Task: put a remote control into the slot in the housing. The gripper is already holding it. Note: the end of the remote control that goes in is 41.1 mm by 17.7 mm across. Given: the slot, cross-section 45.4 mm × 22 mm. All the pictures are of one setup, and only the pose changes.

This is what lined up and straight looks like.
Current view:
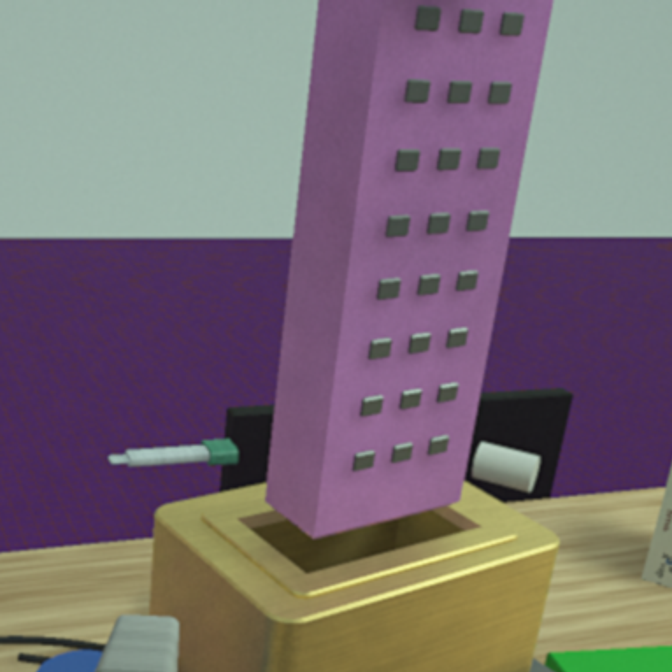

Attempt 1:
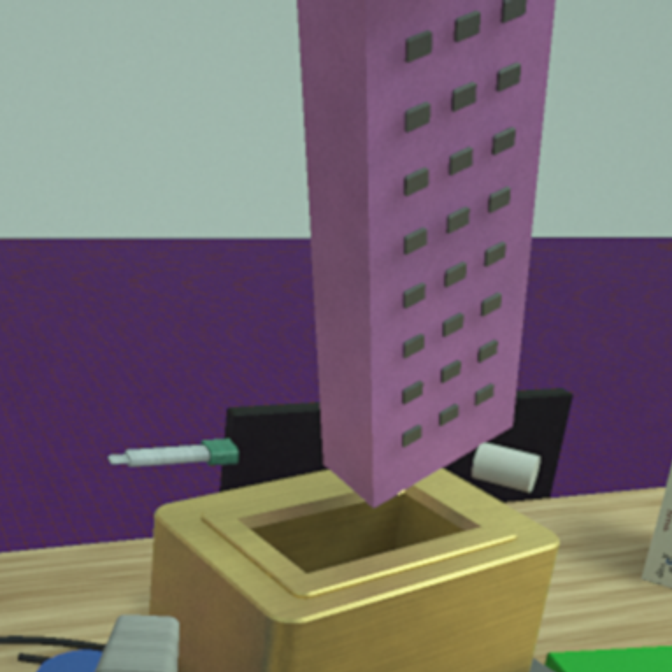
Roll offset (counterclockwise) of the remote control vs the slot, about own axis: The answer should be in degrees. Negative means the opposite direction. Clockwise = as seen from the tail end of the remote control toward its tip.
1
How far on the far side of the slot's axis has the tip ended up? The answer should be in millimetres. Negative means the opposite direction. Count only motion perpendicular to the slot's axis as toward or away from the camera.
17
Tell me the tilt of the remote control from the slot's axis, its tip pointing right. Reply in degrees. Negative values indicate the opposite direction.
6
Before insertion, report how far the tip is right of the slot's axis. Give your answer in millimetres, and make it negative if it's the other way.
10
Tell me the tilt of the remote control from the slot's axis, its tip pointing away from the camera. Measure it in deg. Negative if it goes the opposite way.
21
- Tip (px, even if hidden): (418, 450)
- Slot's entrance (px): (360, 522)
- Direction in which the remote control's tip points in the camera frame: [0.11, 0.73, 0.67]

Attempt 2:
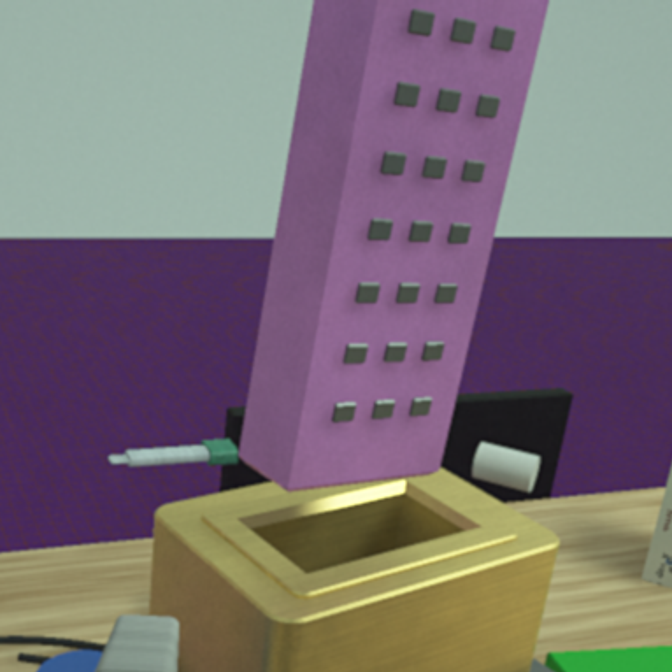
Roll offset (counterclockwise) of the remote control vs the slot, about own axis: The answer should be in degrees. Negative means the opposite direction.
0
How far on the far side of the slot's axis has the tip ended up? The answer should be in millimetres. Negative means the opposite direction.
-5
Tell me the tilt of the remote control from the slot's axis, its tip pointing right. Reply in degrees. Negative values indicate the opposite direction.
-3
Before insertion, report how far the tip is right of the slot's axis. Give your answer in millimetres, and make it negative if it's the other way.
-6
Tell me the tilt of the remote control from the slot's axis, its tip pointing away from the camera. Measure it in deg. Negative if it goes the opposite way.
-4
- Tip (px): (339, 469)
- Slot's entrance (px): (360, 522)
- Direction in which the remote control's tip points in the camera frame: [-0.15, 0.93, 0.34]

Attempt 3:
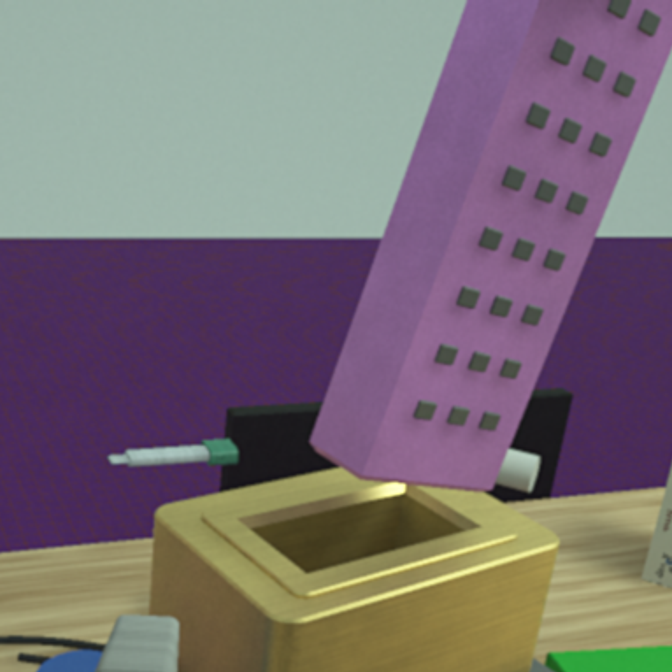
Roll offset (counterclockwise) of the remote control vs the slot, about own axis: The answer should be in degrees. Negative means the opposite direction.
0
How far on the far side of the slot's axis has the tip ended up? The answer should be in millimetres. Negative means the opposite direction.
2
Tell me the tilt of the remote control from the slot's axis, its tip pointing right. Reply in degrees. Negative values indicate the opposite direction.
-12
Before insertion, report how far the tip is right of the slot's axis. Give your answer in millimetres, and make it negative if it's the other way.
7
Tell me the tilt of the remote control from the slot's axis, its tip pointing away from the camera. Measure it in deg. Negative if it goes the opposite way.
-11
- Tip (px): (400, 472)
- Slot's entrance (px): (360, 522)
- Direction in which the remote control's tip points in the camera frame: [-0.31, 0.92, 0.25]

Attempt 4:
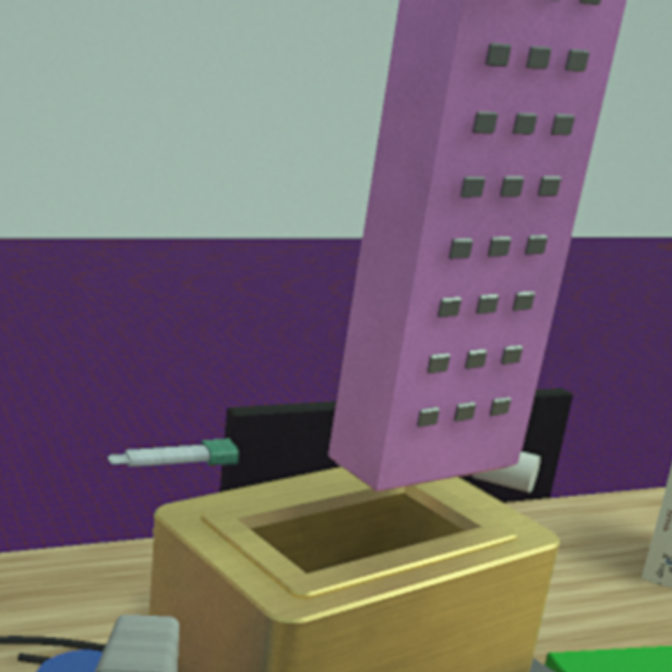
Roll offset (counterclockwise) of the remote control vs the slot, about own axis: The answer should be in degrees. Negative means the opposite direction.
-2
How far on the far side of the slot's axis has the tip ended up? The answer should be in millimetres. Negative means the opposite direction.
13
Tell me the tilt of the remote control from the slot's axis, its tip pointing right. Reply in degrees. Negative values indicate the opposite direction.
-1
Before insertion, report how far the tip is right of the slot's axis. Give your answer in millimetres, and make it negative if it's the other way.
12
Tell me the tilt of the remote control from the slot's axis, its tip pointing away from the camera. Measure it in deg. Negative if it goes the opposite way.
0
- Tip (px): (423, 465)
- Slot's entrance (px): (360, 522)
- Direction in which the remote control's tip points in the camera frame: [-0.10, 0.91, 0.41]

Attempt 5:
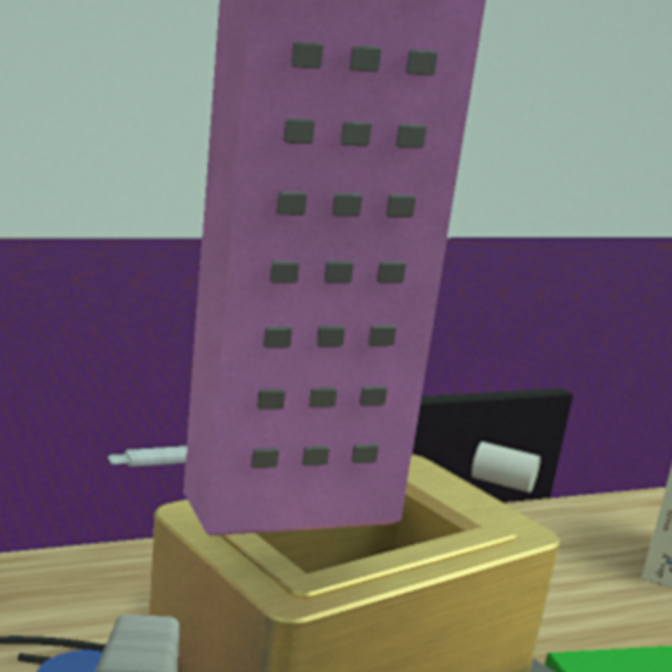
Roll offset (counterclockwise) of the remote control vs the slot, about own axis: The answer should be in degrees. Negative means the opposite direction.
-16
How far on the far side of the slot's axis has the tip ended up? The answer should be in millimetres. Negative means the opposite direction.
-18
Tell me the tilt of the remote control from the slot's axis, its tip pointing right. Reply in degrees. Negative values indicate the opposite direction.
0
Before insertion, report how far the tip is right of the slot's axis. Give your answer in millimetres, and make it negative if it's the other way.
-15
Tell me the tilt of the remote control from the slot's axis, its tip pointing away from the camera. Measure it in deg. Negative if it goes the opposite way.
0
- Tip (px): (290, 512)
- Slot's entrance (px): (360, 522)
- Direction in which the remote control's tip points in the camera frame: [-0.08, 0.91, 0.40]

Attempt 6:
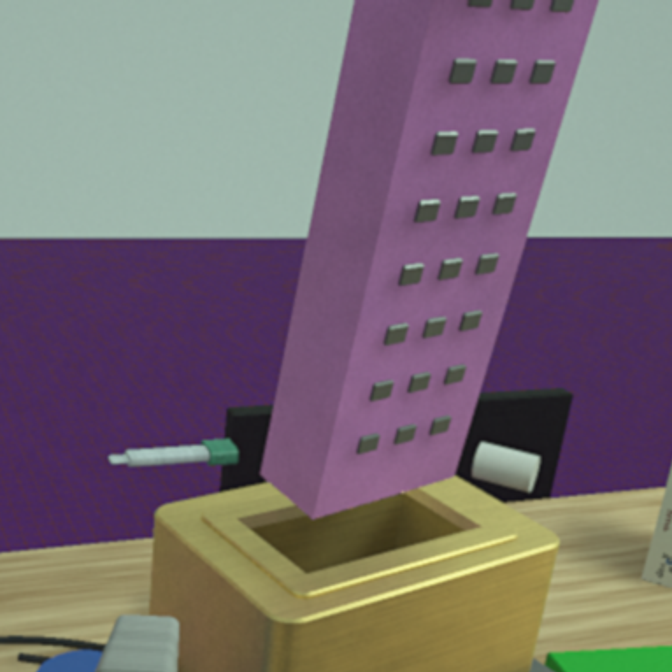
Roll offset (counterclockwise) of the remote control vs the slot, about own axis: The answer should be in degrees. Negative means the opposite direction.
4
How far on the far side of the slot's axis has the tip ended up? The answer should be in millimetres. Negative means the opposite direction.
-2
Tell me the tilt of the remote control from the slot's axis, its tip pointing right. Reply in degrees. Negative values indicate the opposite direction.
-5
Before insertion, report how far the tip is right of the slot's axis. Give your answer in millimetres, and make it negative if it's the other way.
-2
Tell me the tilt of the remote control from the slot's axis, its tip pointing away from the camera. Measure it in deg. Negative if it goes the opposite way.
6
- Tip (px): (357, 481)
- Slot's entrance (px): (360, 522)
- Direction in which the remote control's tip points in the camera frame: [-0.15, 0.85, 0.50]

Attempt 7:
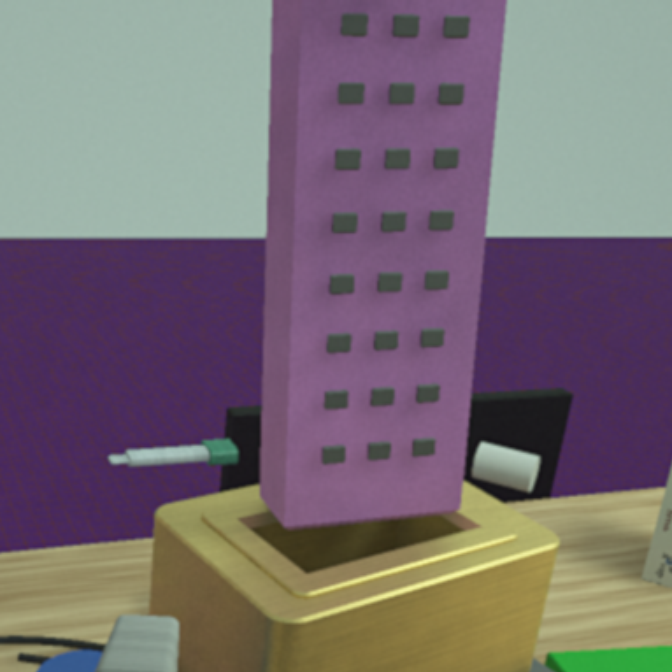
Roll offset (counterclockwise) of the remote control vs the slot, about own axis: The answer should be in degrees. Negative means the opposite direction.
-17
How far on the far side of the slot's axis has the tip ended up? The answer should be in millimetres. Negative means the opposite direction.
3
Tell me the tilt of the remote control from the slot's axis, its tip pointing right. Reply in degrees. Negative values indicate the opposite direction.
5
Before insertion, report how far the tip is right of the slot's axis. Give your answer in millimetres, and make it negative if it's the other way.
-1
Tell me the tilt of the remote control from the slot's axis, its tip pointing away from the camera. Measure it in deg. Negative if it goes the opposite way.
-3
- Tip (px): (358, 508)
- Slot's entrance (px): (360, 522)
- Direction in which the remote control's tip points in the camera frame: [-0.01, 0.94, 0.33]
